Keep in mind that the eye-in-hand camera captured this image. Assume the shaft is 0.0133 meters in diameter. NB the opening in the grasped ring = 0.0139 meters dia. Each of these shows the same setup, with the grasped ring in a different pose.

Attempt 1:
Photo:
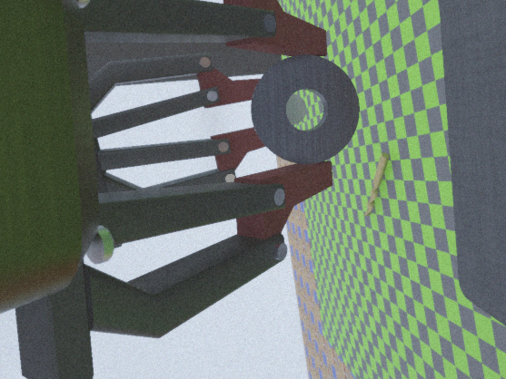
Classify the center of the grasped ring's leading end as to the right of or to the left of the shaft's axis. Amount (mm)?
Left, 0.3 mm

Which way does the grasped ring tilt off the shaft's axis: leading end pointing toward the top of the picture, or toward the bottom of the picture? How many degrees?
Down, 1°

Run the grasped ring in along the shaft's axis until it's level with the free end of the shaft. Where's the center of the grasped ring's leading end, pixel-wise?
(290, 109)

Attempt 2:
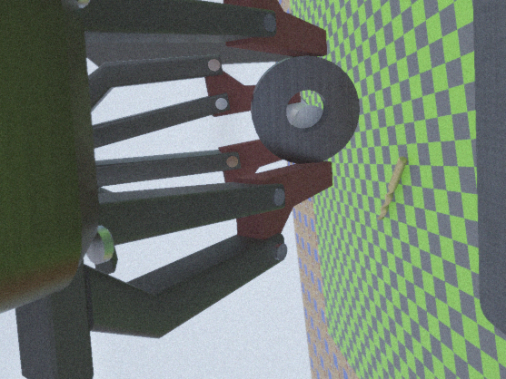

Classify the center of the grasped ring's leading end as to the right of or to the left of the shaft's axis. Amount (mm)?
Left, 3.5 mm

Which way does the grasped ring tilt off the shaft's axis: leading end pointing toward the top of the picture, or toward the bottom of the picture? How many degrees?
Up, 5°

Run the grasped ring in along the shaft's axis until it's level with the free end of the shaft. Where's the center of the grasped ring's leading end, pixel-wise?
(301, 107)

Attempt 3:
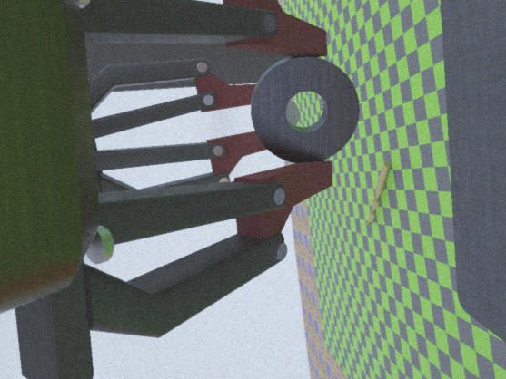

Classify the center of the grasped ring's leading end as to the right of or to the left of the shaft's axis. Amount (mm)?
Right, 3.0 mm

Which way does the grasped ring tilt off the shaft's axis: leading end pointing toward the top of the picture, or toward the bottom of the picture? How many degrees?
Up, 12°

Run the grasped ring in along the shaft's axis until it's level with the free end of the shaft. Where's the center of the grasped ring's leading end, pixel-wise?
(291, 108)

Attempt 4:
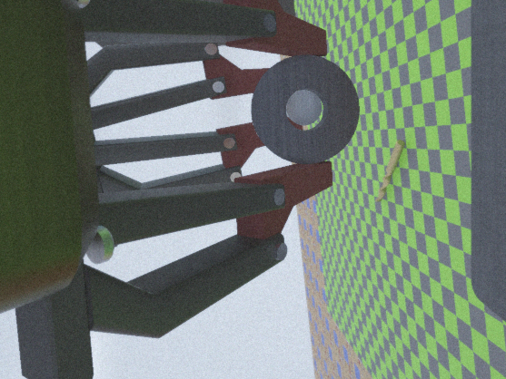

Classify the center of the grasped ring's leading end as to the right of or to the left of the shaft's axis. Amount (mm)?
Left, 2.0 mm

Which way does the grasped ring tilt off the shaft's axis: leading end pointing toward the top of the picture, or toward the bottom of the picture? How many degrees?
Down, 6°

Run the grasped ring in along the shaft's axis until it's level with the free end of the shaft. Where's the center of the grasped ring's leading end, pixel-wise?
(299, 107)

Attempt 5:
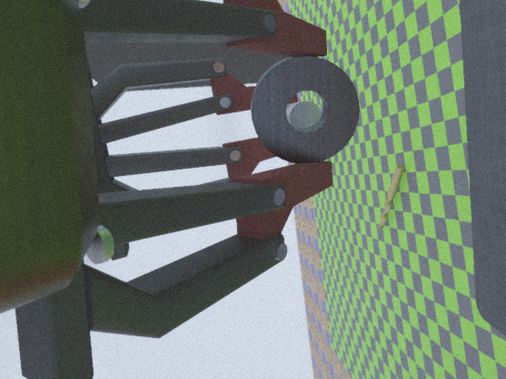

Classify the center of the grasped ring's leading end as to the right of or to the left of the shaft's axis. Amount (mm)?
Left, 4.3 mm

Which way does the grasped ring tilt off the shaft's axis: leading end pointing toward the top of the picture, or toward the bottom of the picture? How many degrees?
Up, 9°

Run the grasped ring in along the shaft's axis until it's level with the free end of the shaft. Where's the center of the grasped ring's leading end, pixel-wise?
(295, 108)

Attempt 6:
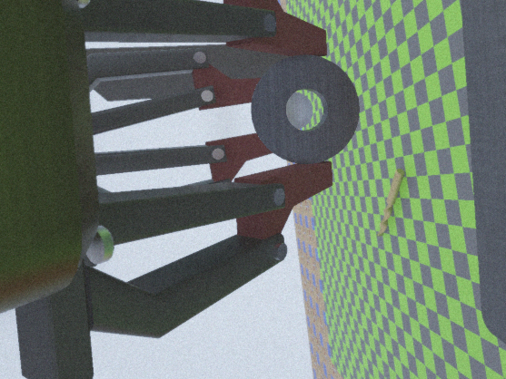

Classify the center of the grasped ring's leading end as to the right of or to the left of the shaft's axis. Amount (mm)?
Right, 2.2 mm

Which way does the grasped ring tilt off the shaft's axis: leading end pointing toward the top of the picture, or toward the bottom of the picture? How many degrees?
Up, 1°

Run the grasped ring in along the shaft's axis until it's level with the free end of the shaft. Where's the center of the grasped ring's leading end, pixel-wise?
(300, 110)

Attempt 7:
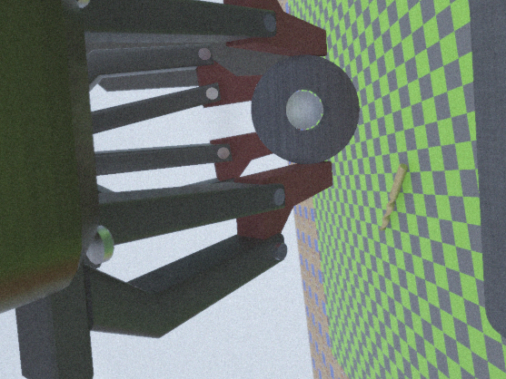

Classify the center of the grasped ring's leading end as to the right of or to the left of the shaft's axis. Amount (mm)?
0.0 mm

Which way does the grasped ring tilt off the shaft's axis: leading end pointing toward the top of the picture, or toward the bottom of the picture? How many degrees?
0°

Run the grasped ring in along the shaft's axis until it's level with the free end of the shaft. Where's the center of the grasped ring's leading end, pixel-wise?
(302, 110)

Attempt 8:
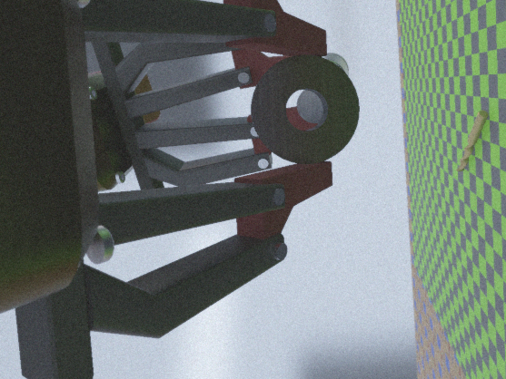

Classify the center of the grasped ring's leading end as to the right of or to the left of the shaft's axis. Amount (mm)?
Left, 3.3 mm

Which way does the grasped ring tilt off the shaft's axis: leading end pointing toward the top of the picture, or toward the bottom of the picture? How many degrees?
Down, 13°

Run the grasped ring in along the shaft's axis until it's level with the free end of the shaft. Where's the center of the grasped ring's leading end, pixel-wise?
(305, 105)
